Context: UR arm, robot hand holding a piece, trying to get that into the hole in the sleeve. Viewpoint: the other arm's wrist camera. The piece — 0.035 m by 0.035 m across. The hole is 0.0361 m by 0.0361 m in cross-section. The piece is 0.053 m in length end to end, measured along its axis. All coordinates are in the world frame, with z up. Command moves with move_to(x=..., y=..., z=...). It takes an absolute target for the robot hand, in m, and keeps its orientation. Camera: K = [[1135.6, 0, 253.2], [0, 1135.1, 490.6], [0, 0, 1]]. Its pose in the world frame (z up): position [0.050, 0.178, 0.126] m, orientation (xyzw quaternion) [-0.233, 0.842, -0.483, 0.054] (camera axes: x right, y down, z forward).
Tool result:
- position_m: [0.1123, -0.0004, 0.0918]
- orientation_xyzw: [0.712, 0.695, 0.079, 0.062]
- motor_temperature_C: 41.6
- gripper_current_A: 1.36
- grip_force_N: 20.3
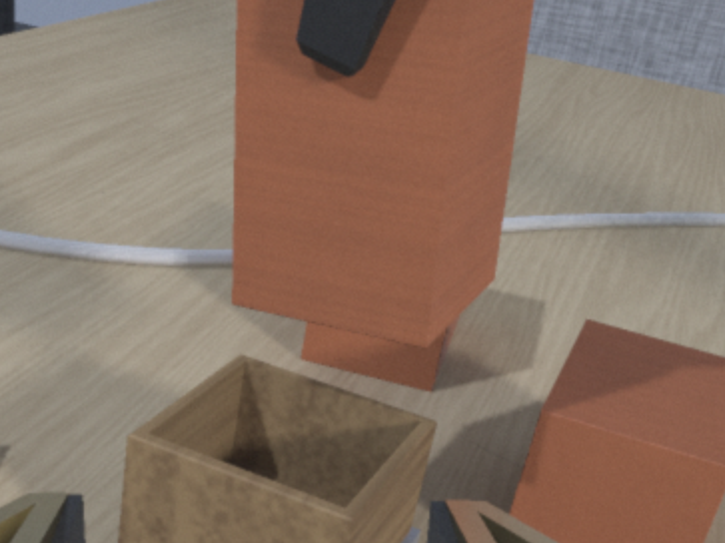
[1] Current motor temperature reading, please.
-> 41.6 C
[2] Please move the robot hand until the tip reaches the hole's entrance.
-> move_to(x=0.1156, y=0.0173, z=0.0713)
